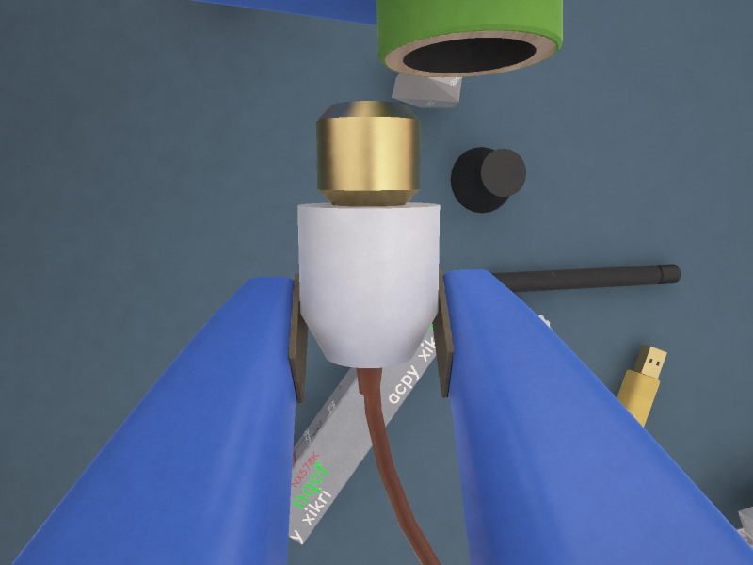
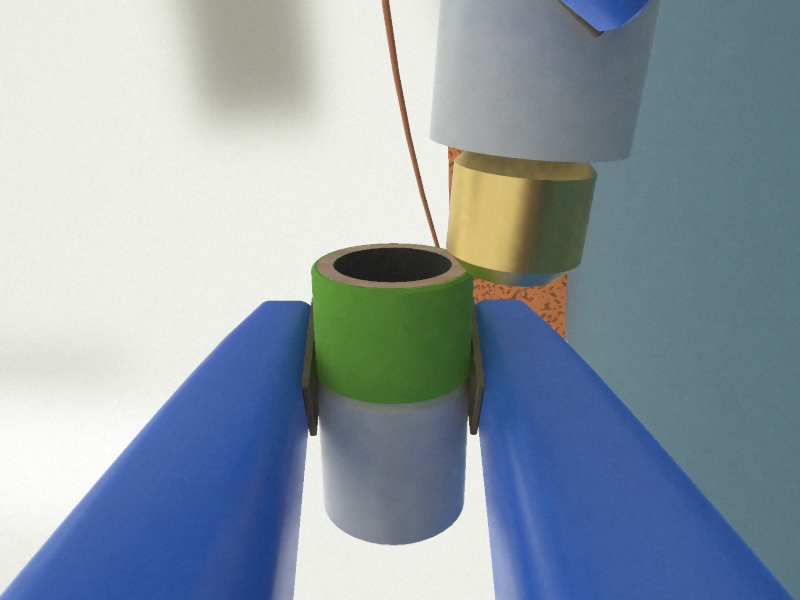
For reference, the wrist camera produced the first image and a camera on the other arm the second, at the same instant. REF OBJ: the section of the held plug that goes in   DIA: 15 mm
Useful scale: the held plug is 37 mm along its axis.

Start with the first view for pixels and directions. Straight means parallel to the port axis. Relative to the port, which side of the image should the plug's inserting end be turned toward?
Left
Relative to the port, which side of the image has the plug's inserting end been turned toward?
Right
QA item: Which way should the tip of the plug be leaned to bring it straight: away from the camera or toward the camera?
The tip should be leaned 3.6° away from the camera.
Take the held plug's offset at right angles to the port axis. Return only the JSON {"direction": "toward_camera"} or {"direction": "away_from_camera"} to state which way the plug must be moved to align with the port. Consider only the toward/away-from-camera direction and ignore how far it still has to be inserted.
{"direction": "toward_camera"}
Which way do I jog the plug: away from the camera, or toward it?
toward
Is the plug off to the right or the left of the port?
It's off to the left.
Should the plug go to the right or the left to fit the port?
It should go to the right.
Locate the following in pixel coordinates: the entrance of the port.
[468, 56]
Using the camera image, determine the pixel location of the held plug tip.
[368, 105]
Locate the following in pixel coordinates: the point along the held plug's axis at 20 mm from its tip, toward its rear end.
[368, 245]
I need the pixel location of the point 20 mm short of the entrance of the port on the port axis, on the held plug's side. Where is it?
[470, 225]
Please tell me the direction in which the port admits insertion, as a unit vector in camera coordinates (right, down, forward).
[-0.03, -0.99, -0.11]
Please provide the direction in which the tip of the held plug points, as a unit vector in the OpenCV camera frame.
[0.00, -0.98, -0.18]
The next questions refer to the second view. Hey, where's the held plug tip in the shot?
[509, 270]
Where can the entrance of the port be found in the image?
[392, 263]
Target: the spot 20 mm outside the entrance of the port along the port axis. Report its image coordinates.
[391, 105]
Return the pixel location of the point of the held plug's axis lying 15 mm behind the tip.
[528, 134]
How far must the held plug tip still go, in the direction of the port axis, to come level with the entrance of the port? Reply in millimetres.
2.8 mm
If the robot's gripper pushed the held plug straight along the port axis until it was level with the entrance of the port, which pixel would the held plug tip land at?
[508, 293]
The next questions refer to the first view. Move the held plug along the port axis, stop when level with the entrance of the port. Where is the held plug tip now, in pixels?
[367, 84]
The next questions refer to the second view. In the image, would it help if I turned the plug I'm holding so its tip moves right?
Yes
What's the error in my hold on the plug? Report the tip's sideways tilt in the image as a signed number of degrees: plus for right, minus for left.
-3.9°
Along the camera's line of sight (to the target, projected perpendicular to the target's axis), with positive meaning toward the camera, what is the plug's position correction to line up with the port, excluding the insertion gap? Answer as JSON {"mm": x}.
{"mm": -10.8}
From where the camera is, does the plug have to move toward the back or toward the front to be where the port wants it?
back
